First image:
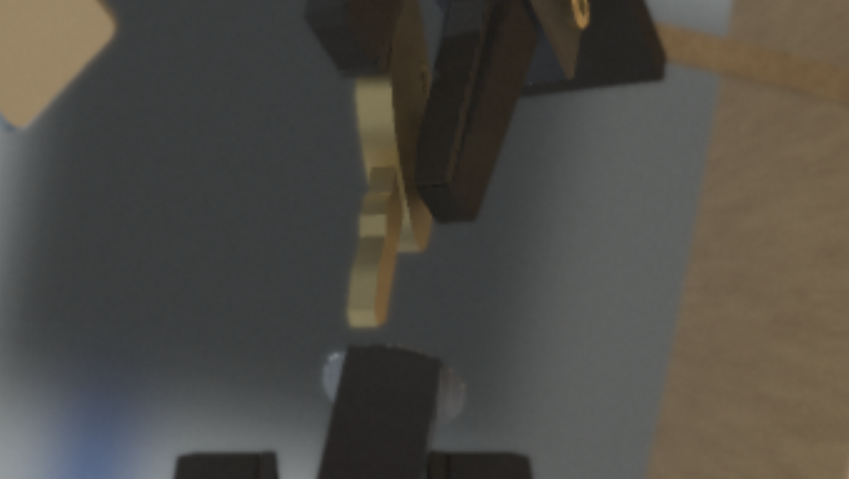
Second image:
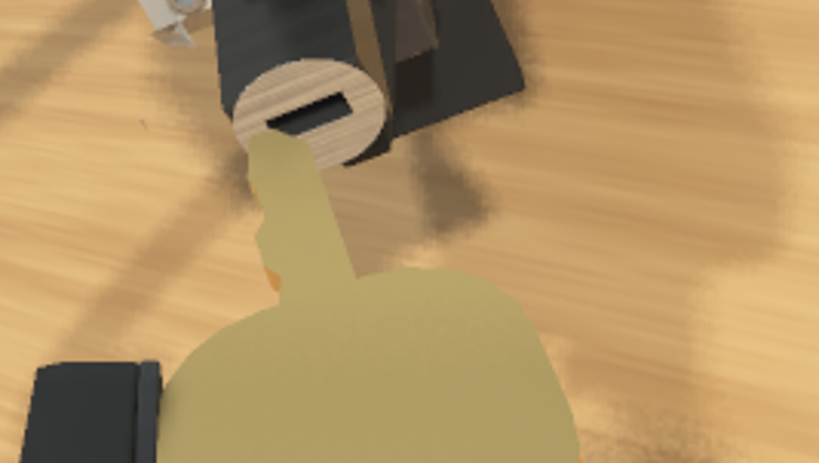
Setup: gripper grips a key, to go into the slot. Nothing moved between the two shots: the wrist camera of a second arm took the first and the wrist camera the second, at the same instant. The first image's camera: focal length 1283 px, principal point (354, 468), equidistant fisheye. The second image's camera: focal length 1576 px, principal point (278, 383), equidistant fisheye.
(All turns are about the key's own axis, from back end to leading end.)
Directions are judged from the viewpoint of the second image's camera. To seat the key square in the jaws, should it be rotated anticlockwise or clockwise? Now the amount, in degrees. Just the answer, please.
clockwise, 15°
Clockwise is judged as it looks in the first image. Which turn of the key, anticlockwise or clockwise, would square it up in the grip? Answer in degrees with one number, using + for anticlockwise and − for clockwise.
+15
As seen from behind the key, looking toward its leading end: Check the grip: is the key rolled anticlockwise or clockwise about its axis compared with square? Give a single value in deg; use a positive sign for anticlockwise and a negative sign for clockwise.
+15
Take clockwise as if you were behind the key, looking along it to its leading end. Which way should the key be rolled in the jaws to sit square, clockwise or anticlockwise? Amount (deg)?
clockwise, 15°
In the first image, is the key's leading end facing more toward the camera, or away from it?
toward
